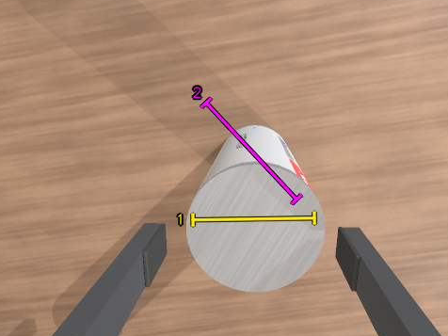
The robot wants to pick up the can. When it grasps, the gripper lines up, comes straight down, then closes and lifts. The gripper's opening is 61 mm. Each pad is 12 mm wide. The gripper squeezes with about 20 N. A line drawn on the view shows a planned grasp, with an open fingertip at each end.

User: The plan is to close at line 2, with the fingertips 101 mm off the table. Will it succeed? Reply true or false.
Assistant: false
